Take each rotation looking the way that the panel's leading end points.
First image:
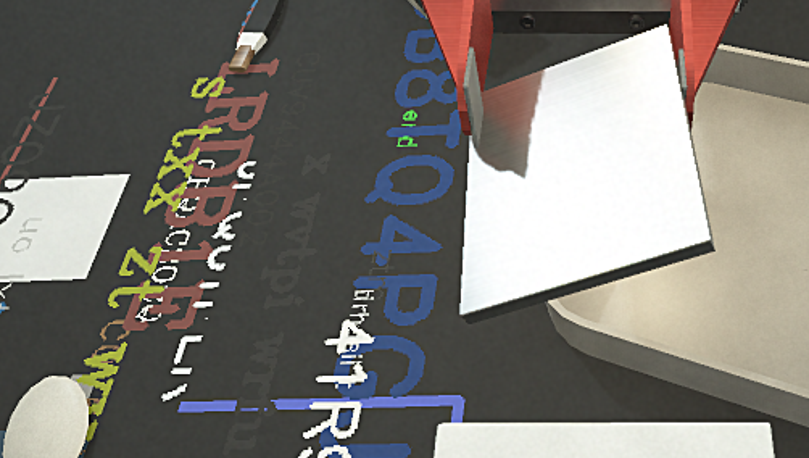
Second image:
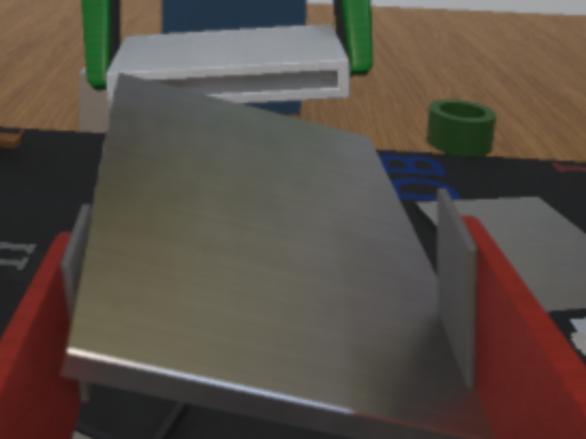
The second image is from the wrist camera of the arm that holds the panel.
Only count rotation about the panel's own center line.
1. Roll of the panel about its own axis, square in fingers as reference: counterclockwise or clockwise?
clockwise
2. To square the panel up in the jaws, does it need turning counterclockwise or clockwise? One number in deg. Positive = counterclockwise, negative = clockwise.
21
